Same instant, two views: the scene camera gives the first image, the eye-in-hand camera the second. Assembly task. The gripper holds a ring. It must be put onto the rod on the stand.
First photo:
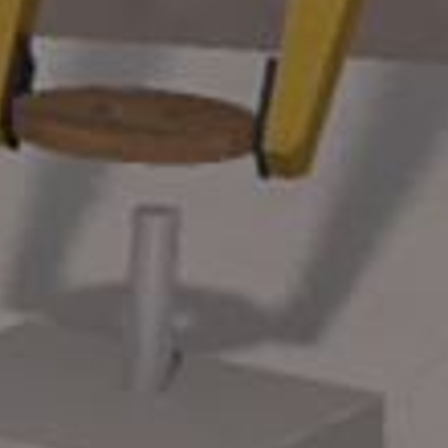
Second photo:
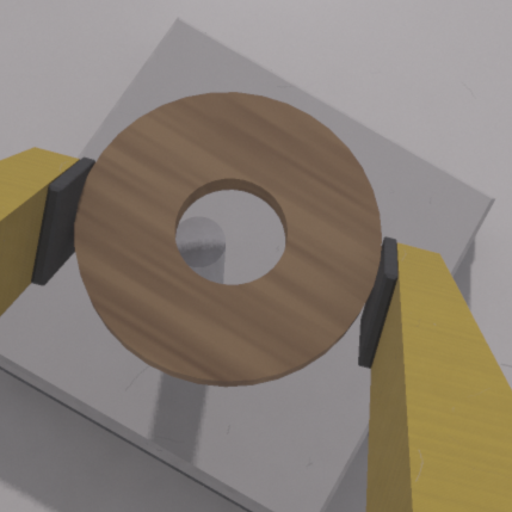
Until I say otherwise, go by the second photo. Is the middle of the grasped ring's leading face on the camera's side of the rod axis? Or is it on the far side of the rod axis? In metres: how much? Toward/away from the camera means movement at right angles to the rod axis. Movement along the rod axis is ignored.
0.0030 m to the camera's side
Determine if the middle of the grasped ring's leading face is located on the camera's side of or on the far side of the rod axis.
Camera's side
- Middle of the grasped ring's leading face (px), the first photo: (134, 137)
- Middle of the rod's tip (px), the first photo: (157, 210)
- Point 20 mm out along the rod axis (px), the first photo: (167, 79)
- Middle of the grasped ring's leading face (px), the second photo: (230, 240)
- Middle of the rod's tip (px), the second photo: (198, 241)
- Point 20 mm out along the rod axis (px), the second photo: (197, 190)
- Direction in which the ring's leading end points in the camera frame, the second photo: [-0.16, 0.29, 0.95]
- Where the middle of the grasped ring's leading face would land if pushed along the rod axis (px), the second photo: (229, 264)
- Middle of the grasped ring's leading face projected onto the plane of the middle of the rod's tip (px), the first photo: (129, 204)
